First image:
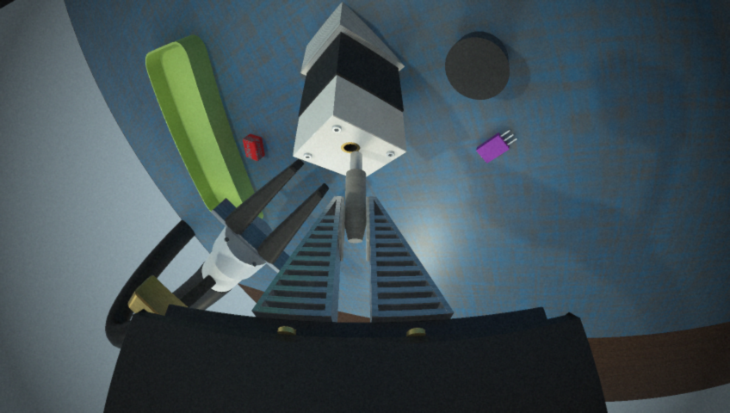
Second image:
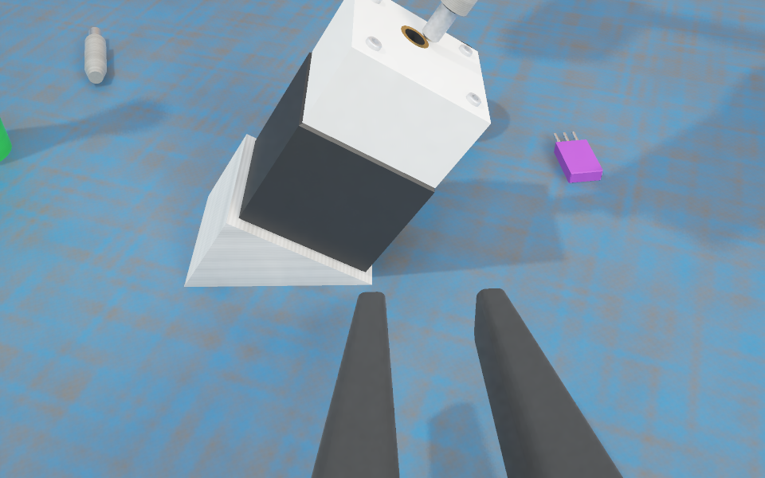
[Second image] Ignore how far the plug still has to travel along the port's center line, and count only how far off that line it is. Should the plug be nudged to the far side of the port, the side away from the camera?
No
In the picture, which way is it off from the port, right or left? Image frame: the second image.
right
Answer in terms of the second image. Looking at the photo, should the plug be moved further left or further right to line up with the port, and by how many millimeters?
Further left, 3 mm
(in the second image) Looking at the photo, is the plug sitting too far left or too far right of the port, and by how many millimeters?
Too far right, 3 mm
